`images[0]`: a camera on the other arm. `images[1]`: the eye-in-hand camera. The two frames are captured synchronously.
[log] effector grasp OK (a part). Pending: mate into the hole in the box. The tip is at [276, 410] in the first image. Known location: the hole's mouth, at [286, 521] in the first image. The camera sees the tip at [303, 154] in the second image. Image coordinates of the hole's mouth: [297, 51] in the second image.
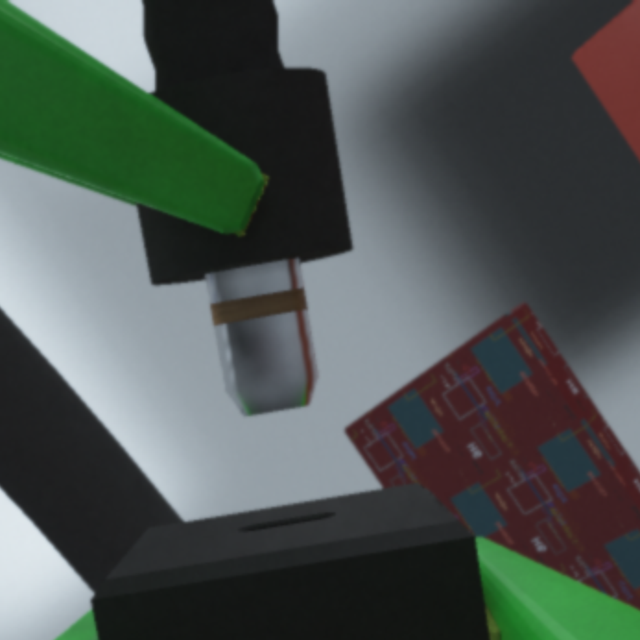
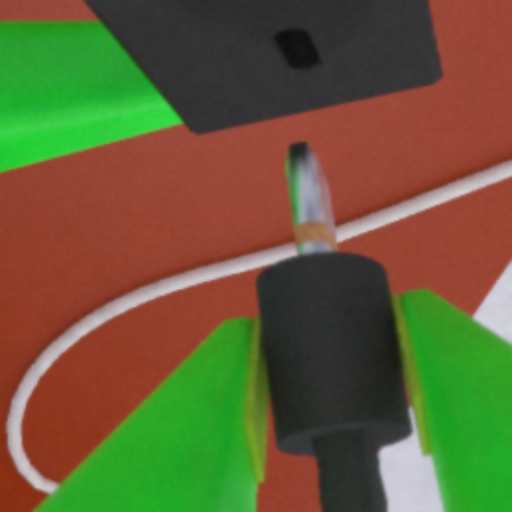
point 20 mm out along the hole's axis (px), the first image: [261, 372]
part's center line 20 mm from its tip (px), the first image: [249, 254]
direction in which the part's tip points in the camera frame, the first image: [0.17, 0.97, 0.16]
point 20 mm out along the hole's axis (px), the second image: [317, 183]
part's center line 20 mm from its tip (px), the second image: [324, 292]
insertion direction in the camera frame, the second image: [-0.15, -0.94, 0.29]
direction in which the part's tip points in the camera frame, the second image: [-0.15, -0.94, 0.29]
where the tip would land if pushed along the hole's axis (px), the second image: [289, 57]
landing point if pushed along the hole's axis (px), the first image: [295, 522]

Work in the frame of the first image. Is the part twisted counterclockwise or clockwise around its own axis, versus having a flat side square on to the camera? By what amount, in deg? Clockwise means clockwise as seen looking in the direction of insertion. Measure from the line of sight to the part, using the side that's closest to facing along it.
1.4° clockwise

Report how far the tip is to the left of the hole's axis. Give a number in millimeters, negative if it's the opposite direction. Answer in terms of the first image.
-1

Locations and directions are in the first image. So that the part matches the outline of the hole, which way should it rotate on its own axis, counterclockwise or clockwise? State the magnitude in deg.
0.0°

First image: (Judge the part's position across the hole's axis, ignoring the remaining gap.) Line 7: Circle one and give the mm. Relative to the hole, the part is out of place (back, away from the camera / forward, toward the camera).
Forward, toward the camera, 1 mm

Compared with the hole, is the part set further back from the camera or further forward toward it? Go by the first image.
Further forward

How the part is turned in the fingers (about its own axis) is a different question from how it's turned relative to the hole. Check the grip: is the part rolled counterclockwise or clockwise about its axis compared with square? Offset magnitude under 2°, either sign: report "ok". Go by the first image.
counterclockwise

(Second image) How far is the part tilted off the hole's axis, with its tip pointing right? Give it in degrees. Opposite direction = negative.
0.1

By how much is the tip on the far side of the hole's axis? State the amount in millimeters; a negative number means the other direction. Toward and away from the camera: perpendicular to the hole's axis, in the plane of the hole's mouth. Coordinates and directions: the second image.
1
